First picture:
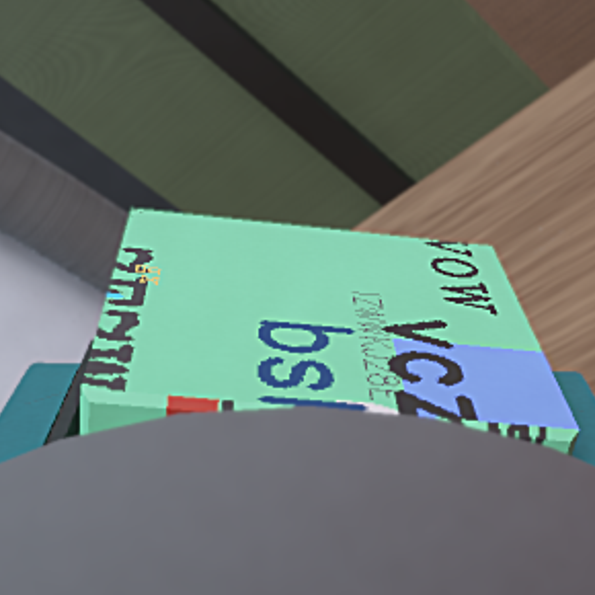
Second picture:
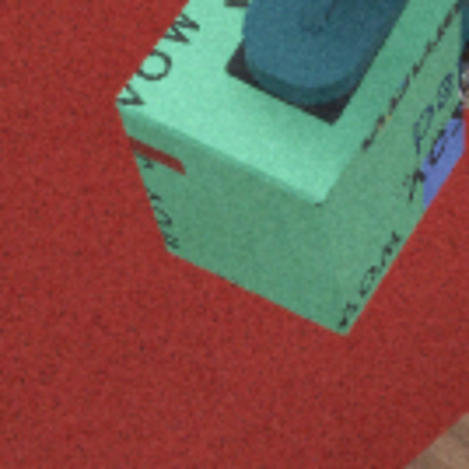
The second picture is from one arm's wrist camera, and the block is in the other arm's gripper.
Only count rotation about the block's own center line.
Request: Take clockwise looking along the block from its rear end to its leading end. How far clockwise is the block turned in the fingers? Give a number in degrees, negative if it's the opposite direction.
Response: 6
